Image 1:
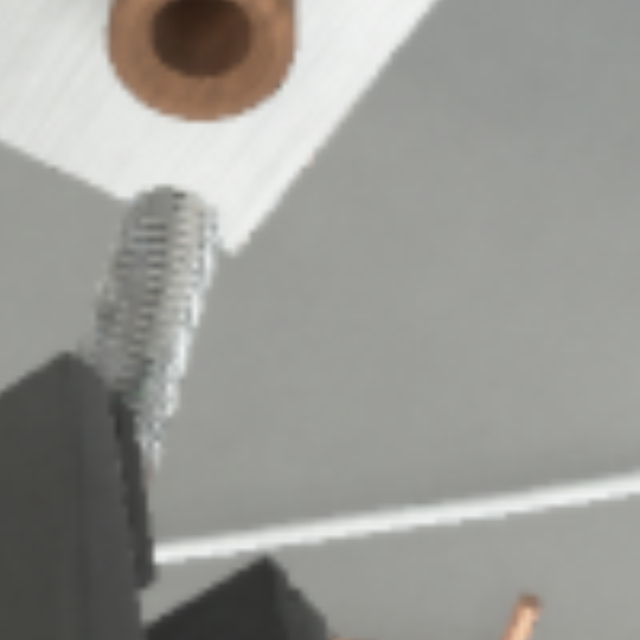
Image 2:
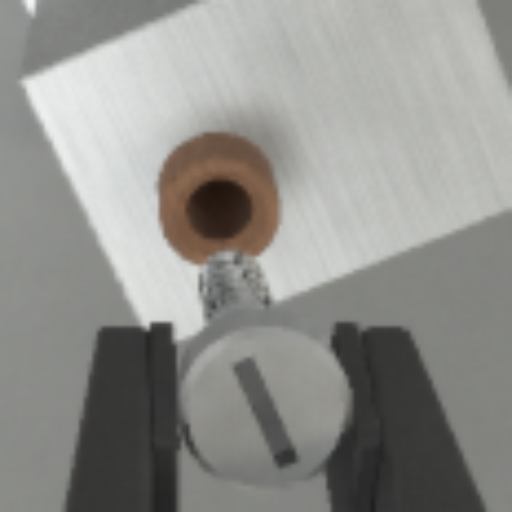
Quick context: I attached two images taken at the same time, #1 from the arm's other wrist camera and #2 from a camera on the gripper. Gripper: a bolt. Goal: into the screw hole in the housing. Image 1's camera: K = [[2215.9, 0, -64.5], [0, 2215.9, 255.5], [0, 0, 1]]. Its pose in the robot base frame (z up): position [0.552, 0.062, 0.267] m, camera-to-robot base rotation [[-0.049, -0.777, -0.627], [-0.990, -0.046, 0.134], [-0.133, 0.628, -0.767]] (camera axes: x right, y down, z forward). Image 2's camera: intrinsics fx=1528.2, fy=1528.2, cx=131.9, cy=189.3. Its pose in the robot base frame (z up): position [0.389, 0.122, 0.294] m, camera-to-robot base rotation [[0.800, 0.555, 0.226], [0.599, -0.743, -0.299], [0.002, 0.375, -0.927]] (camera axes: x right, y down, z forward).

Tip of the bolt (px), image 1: (174, 220)
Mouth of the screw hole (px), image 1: (200, 47)
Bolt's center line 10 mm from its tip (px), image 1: (146, 313)
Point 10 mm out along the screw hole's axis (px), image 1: (195, 114)
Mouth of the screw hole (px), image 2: (220, 215)
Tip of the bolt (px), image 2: (231, 281)
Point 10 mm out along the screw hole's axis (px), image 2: (224, 246)
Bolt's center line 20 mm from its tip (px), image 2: (242, 325)
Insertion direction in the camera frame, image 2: [0.00, -0.37, 0.93]
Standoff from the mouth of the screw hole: 23 mm
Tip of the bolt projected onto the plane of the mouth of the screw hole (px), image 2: (220, 206)
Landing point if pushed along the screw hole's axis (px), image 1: (188, 54)

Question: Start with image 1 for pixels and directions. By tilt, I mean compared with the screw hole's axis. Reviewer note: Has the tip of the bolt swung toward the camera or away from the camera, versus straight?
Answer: The tip has swung 8° toward the camera.

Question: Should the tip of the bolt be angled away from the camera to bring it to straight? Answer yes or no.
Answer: yes

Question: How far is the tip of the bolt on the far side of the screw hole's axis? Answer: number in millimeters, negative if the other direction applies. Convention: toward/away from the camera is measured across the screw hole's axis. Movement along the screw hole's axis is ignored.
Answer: 1

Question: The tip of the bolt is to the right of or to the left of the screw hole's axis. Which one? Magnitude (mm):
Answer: 1 mm left

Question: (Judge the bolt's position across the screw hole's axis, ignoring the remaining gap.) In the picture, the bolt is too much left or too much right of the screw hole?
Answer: Too much left

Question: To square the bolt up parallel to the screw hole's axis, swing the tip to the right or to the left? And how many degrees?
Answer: 9° left

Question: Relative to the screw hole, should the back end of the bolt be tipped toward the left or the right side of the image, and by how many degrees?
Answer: Toward the right side, 9 degrees
